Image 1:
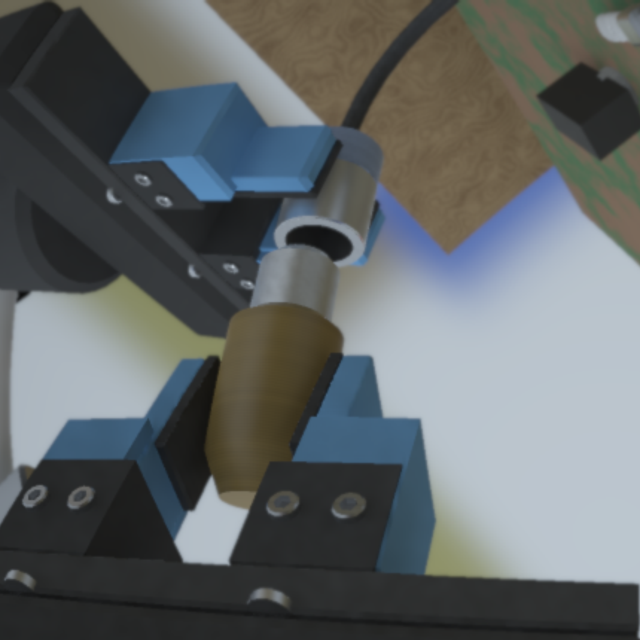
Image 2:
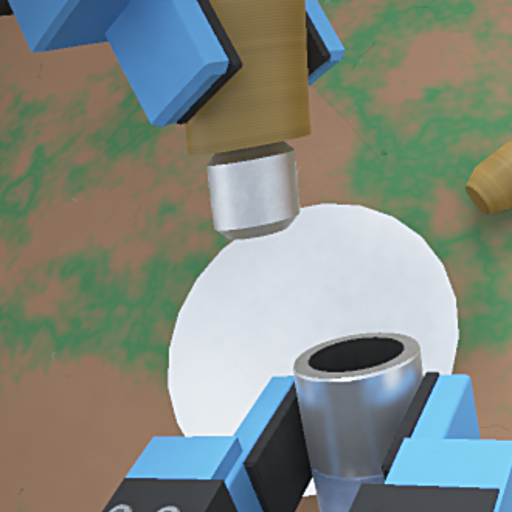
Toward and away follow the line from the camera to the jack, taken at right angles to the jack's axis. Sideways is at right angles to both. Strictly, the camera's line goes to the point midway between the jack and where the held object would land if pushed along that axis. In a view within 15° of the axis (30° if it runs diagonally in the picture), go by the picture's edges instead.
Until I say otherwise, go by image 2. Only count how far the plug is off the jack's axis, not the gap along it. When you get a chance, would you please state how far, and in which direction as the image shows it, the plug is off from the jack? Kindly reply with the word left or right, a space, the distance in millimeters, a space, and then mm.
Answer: left 12.2 mm
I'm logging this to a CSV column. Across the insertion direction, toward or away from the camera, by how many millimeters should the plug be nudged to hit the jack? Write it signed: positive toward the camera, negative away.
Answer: 17.7
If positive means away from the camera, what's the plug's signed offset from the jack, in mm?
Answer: +17.7 mm
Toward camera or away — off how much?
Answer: 17.7 mm away from the camera.
